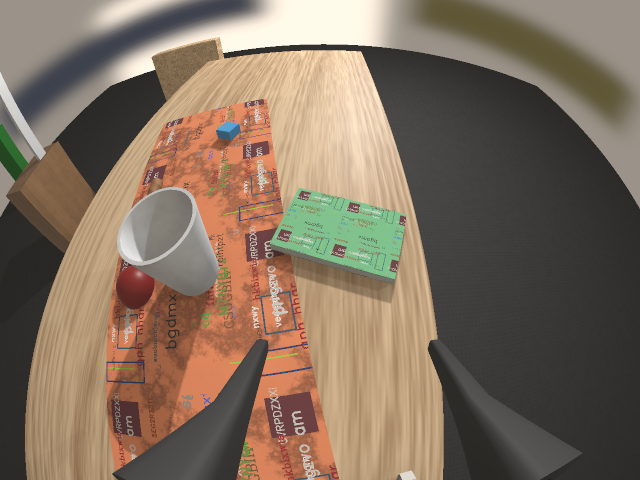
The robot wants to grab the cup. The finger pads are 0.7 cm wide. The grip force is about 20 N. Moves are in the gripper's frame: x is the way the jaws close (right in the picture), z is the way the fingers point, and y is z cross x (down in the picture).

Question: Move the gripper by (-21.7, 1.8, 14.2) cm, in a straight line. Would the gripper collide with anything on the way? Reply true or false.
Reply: true
